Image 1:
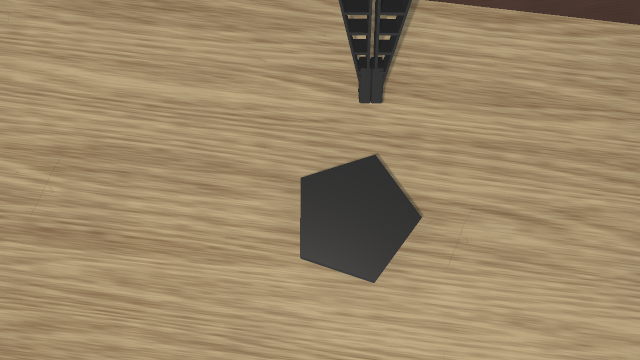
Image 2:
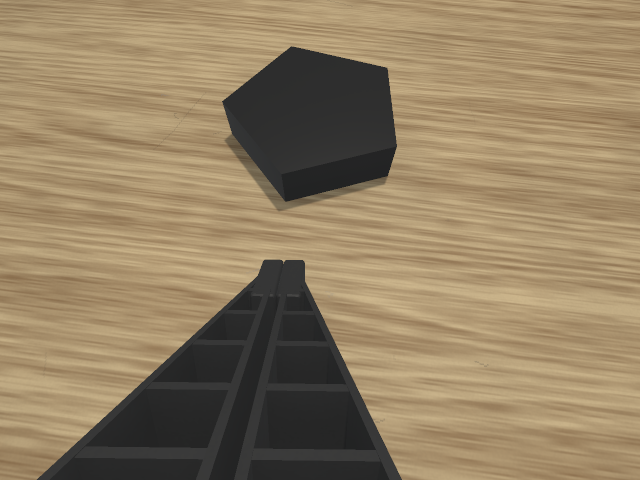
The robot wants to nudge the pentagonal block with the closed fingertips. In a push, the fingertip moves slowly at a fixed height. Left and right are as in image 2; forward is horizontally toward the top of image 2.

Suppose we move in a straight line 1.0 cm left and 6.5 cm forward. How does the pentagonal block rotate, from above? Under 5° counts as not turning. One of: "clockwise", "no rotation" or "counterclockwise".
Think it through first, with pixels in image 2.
The push goes from [284, 282] to [269, 144].
In image 2, it goes mostly up.
The center of mass is at [316, 119].
The push's line passes left of the center of mass.
Pushing up, left of the center of mass, turns it clockwise.
Answer: clockwise

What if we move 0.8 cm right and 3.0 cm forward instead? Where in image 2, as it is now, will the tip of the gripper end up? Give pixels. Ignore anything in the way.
[308, 210]

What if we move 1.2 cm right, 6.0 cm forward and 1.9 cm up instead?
[318, 120]
